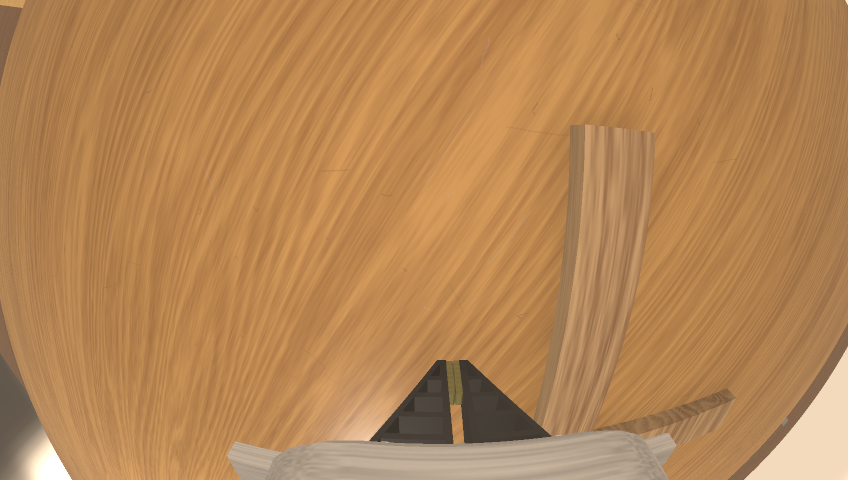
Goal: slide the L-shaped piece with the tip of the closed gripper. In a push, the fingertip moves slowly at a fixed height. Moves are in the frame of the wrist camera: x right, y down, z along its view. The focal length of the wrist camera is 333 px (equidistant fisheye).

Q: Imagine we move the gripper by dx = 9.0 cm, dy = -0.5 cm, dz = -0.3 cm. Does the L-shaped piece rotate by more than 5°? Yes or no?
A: Yes

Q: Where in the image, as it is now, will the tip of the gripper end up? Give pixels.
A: (663, 335)
